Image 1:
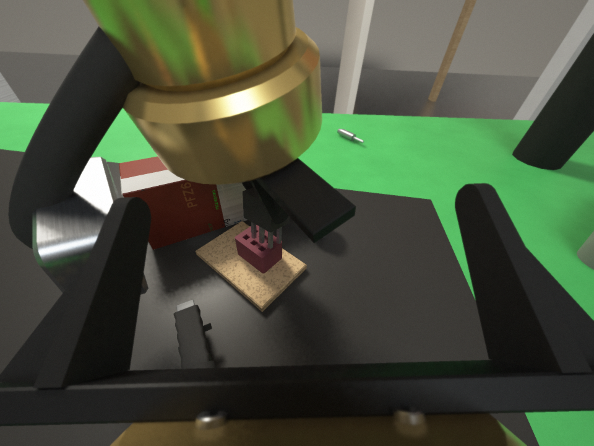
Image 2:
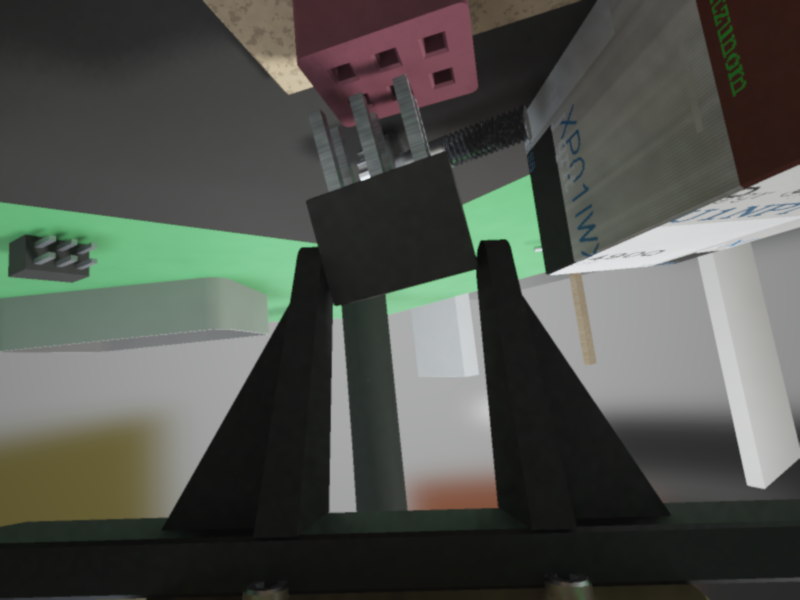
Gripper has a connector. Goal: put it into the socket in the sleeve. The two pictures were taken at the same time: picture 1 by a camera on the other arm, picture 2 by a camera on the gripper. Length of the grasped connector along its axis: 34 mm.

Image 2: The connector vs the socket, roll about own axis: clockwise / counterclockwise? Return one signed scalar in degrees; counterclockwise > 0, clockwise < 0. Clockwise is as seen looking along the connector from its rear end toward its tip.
-1

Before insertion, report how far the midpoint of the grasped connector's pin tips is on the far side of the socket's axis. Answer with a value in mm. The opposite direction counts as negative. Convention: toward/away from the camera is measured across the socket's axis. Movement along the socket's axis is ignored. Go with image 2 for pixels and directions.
3

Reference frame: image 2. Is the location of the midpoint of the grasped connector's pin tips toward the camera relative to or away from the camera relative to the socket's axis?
away

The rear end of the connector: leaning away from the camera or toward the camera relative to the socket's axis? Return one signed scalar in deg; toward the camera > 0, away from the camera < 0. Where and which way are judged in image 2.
-9

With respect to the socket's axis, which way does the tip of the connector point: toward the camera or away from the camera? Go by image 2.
toward

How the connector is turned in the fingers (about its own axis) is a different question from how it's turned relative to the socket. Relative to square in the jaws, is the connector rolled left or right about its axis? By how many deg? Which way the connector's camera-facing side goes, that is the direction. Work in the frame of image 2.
13° left

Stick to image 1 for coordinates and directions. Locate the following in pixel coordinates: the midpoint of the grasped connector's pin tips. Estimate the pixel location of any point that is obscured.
[266, 240]

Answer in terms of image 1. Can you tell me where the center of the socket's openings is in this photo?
[258, 239]

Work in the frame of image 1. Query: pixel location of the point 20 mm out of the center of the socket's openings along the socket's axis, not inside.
[256, 218]

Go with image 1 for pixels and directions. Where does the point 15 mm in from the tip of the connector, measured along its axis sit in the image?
[266, 221]

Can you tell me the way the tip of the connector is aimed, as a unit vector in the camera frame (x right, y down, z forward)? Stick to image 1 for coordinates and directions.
[-0.08, 0.85, 0.52]

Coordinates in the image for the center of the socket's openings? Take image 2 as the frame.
[394, 77]

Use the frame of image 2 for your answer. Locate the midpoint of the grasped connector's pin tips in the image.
[364, 107]

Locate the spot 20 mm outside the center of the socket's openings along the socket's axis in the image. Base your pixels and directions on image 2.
[406, 182]

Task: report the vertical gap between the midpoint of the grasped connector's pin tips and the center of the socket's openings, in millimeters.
3

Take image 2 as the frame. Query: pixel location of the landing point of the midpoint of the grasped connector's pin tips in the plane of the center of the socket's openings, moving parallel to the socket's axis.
[363, 92]

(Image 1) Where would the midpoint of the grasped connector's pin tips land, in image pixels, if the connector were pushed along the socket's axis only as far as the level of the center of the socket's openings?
[266, 243]

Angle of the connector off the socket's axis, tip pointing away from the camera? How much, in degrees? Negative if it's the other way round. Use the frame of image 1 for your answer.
-12

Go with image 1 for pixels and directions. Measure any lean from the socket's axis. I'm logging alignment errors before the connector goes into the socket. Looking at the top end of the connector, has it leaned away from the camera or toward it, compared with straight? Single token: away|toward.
away

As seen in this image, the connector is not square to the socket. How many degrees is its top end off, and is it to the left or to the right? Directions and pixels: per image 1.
4 degrees, to the right

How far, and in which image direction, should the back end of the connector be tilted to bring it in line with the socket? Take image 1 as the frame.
4° to the left
